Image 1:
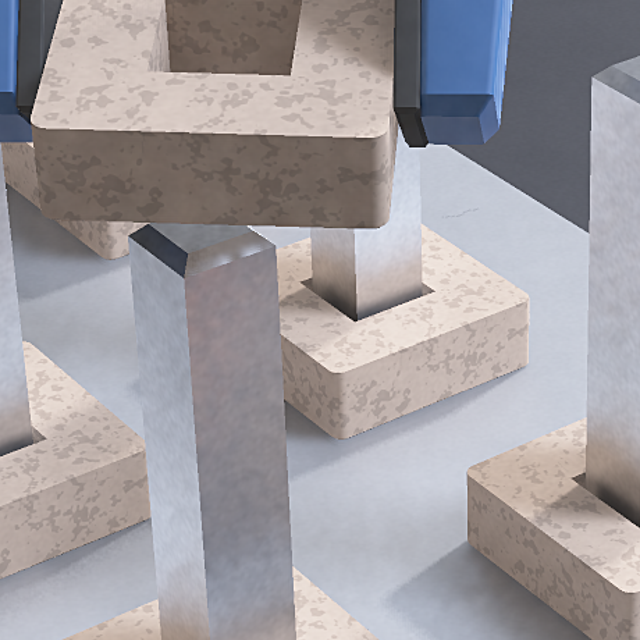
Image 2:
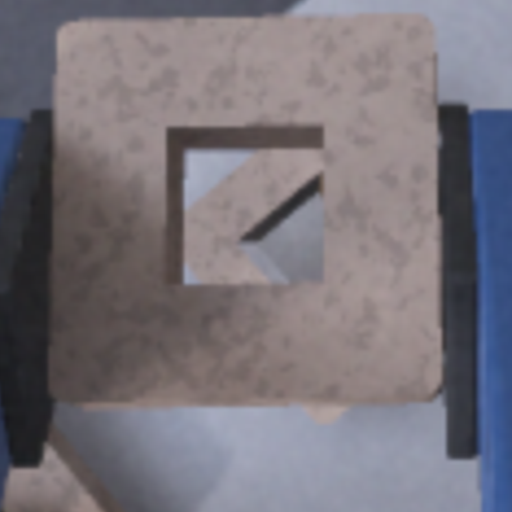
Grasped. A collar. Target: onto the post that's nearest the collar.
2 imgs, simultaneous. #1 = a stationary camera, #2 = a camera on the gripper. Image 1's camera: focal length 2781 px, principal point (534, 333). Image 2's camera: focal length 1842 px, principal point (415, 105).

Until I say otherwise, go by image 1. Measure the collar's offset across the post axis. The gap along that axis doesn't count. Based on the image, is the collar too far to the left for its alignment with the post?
No
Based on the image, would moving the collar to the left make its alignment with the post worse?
No
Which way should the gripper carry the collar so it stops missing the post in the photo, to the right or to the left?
It should carry it to the left.
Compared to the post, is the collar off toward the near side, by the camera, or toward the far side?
Toward the near side, 2.7 mm.
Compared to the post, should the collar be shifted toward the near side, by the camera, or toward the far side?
Toward the far side, 2.7 mm.
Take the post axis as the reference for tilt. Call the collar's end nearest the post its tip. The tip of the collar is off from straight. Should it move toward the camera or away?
toward
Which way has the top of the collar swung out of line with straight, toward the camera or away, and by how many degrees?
Toward the camera, 8°
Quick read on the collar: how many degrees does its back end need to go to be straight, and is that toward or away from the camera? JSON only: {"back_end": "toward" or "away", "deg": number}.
{"back_end": "away", "deg": 8}
